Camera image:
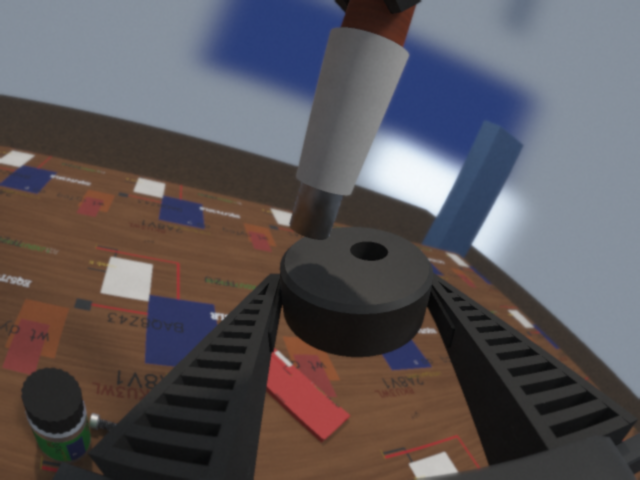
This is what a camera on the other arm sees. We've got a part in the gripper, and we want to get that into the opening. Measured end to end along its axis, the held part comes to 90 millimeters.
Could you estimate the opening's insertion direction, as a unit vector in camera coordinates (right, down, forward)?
[0.00, 0.88, 0.48]

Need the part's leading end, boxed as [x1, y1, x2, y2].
[289, 222, 328, 239]

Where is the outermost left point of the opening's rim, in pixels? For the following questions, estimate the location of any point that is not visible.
[349, 250]

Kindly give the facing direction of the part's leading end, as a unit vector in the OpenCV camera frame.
[-0.30, 0.89, 0.34]

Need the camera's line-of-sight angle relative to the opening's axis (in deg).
60

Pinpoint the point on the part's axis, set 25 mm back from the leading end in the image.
[334, 150]

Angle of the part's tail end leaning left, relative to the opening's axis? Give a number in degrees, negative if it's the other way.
-17

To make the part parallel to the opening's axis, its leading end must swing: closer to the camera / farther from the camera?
farther

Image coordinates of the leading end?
[308, 230]

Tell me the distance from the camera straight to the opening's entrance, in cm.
11.3 cm

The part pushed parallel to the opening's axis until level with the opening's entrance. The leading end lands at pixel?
[309, 261]

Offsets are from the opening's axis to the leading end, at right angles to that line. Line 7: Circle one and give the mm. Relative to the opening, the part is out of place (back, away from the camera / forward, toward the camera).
Forward, toward the camera, 8 mm

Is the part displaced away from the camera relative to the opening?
No

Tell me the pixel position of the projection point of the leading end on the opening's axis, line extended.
[371, 221]

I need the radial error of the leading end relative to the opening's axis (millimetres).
21
